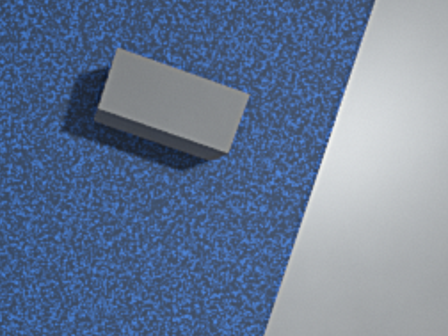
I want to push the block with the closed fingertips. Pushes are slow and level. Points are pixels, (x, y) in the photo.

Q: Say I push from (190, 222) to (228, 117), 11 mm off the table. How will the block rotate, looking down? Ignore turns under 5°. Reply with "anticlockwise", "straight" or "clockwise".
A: anticlockwise
